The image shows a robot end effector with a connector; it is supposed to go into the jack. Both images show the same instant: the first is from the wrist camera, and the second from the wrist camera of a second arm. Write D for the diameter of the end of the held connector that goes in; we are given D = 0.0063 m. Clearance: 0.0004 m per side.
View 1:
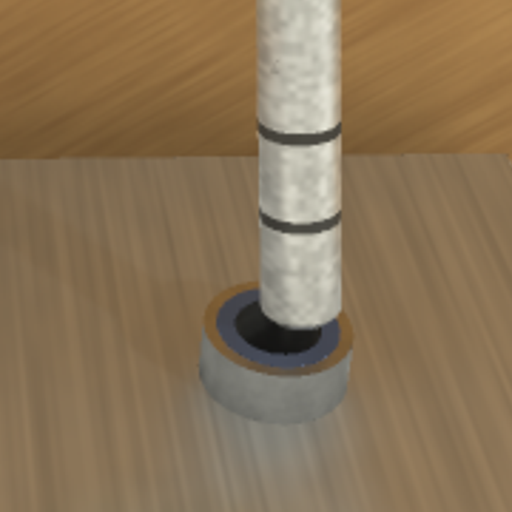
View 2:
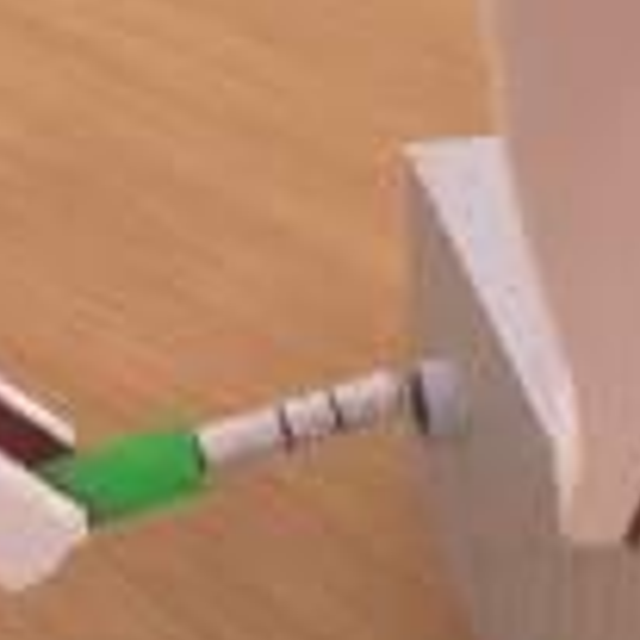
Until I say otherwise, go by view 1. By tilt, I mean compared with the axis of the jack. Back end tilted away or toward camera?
away

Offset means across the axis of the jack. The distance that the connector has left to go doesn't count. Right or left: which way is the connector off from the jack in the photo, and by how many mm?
Right, 1.7 mm

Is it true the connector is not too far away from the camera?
Yes

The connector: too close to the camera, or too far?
Too close

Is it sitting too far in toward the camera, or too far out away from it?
Too far in toward the camera

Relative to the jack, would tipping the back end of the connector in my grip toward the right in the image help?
Yes

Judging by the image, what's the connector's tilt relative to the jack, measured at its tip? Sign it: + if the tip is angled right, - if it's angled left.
6.4°

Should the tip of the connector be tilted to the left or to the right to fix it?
The tip should be tilted to the left.
